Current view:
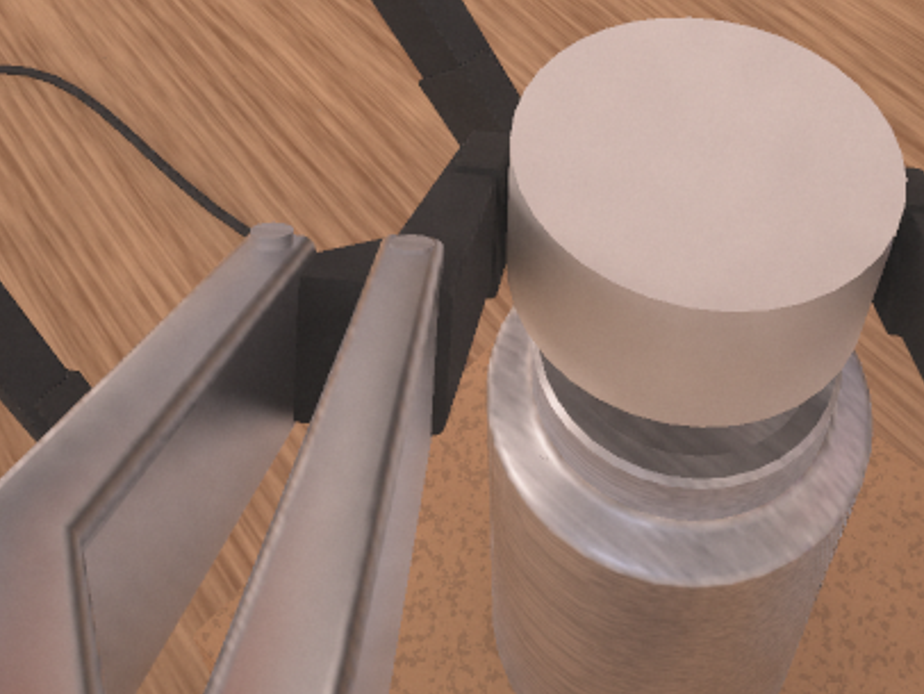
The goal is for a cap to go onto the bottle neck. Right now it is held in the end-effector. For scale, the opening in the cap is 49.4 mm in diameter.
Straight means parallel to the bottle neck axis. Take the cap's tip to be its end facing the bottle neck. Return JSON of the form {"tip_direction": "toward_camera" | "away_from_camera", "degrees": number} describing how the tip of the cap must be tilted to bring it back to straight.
{"tip_direction": "away_from_camera", "degrees": 2}
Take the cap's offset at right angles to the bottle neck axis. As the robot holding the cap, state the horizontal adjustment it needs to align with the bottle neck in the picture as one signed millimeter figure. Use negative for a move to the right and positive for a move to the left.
-2 mm
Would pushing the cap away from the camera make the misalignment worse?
Yes
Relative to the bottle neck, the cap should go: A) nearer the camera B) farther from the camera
A
